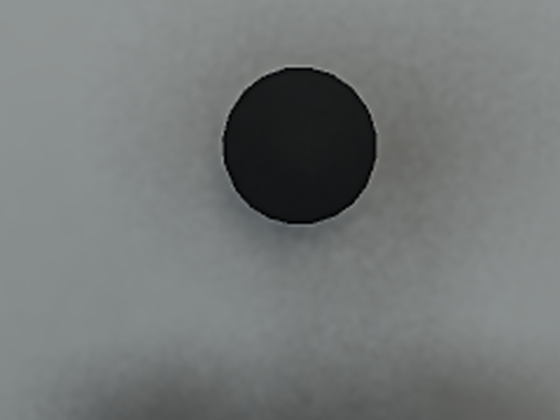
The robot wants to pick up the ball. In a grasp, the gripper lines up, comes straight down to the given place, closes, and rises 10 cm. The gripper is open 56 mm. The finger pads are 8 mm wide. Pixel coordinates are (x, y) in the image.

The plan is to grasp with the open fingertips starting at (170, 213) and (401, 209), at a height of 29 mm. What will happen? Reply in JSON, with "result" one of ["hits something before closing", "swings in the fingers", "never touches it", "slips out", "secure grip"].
{"result": "slips out"}
